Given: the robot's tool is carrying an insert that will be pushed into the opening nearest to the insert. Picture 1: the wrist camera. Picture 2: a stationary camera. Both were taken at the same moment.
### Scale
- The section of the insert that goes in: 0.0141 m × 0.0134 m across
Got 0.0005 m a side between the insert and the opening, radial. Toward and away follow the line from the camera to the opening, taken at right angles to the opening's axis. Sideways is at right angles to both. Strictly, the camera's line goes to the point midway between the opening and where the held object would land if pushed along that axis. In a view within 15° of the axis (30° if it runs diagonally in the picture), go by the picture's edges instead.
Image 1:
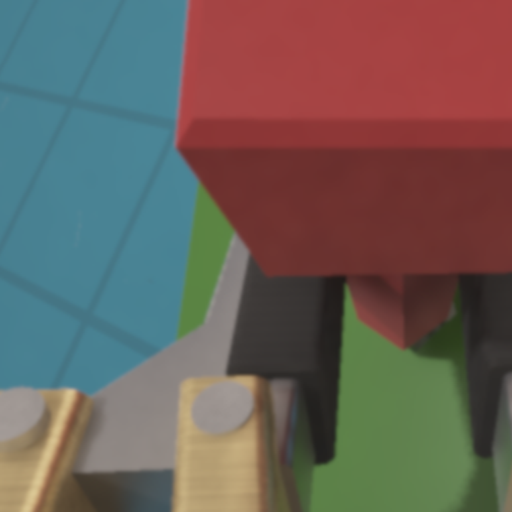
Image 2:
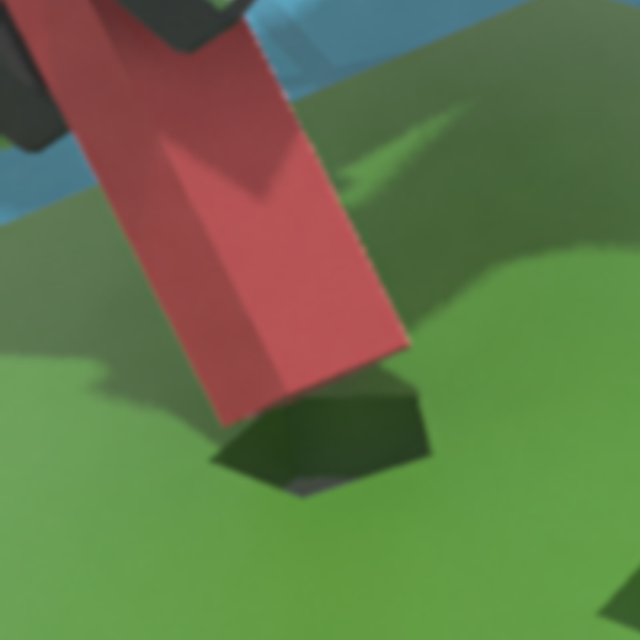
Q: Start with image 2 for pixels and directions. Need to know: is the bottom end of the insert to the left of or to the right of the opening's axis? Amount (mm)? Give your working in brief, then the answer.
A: Tip at x=327, y=381, opening at x=328, y=440
Gap along the axis ≈ 4.1 mm
Pushed straight in, it lands at x=337, y=433
Its miss has a component of 9.5 px to the right
Scale that way ≈ 15.33 px/mm
Offset = 9.5 / 15.33 = 0.6 mm
=> right, 0.6 mm
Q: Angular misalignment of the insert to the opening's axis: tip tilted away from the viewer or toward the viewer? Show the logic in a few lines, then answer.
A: If it were straight, the insert would be seen about 63° from end-on
It's seen about 92° from end-on
Its back end leans 92 - 63 = 29° away from the viewer, so its tip points toward the viewer
=> toward
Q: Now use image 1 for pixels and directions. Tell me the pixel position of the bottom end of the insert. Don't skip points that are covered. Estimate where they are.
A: x=403, y=304
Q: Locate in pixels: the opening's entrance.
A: x=415, y=304
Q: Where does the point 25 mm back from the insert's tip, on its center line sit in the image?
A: x=402, y=261
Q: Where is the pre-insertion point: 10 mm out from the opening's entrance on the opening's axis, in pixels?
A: x=380, y=288
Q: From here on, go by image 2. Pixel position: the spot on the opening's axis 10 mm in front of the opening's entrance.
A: x=304, y=312
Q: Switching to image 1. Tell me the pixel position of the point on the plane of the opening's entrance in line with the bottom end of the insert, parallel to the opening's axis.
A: x=416, y=310
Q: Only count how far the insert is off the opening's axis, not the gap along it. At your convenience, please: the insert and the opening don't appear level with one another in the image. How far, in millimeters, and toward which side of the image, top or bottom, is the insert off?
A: Toward the bottom, 0.7 mm
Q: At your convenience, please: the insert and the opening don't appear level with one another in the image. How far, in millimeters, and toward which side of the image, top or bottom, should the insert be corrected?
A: Toward the top, 0.7 mm
